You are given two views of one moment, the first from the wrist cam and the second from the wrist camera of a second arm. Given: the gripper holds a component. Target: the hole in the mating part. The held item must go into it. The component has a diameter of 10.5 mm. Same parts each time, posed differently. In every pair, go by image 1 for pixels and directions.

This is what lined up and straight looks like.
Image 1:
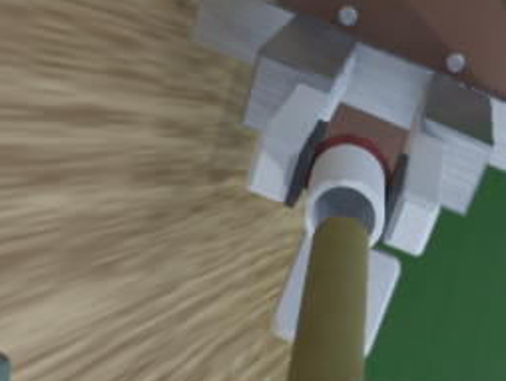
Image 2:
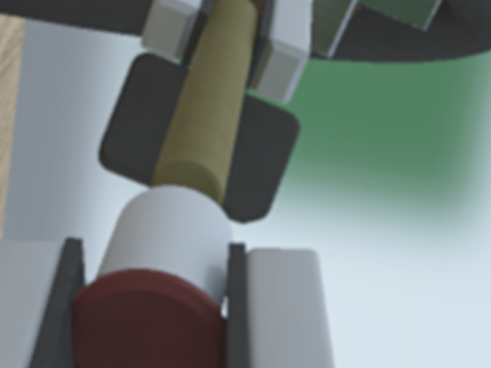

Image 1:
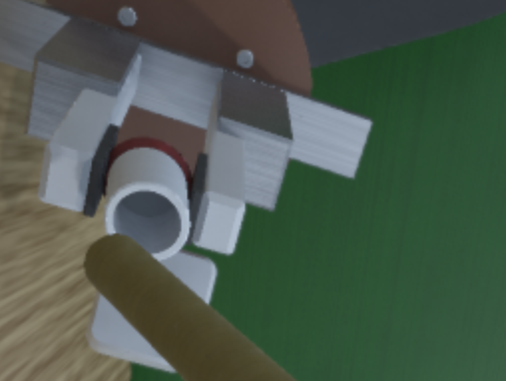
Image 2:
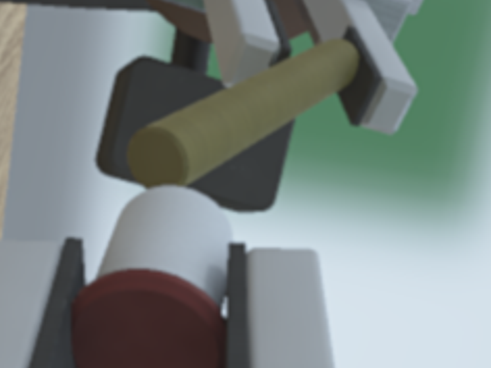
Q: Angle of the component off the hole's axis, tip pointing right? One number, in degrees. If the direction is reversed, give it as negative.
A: -22
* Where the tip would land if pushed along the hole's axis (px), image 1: x=116, y=222
